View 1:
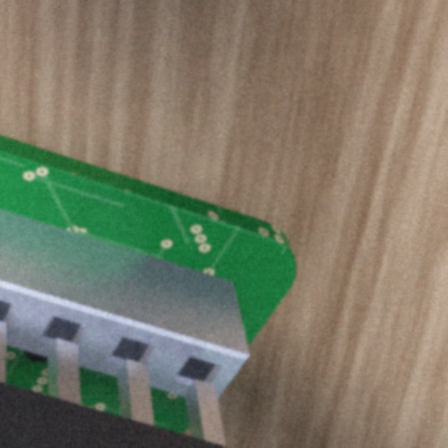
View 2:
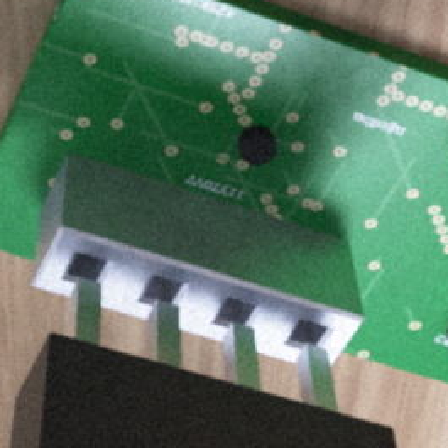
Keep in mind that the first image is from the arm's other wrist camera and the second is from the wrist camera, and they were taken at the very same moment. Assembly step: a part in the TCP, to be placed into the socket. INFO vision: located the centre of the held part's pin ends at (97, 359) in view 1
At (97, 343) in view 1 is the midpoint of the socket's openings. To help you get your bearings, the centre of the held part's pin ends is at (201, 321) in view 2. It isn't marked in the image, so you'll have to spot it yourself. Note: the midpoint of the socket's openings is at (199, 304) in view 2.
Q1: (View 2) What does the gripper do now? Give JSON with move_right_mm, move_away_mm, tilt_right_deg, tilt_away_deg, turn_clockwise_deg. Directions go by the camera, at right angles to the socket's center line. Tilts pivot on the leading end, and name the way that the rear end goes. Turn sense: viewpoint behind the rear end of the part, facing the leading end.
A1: {"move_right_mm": -0.1, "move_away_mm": -0.1, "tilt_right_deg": 0, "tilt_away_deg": 0, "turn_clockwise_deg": 0}
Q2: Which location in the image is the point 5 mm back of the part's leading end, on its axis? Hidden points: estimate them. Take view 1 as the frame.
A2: (100, 399)
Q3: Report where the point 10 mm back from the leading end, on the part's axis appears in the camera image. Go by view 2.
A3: (206, 409)
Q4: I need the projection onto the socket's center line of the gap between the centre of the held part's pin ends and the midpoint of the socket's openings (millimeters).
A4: 2
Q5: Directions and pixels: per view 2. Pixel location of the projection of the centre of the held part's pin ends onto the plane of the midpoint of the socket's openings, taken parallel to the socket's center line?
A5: (200, 305)
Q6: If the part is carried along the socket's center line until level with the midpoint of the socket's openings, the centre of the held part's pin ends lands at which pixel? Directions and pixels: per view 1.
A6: (96, 343)
